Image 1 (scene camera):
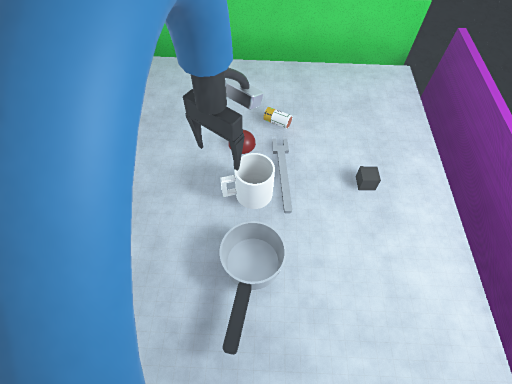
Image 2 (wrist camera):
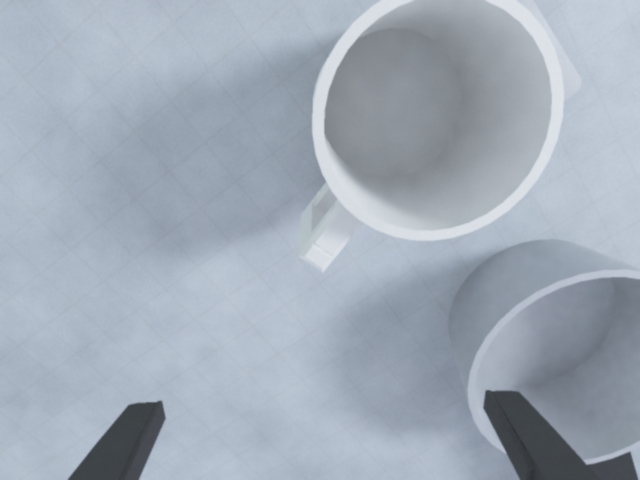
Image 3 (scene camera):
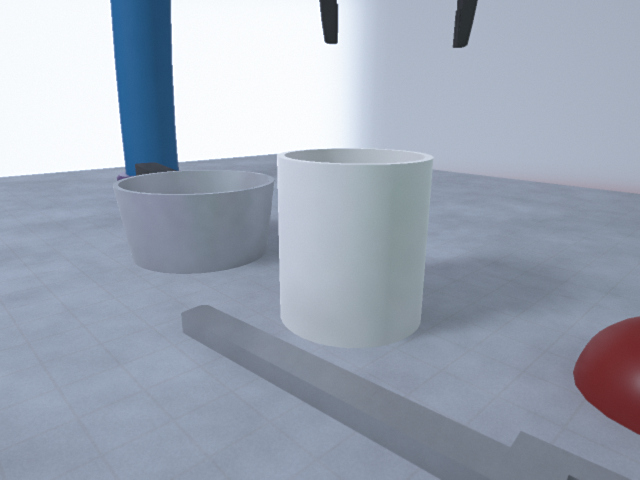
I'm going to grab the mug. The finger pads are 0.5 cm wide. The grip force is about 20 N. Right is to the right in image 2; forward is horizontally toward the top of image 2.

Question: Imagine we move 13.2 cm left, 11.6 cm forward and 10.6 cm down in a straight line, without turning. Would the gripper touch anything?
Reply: No
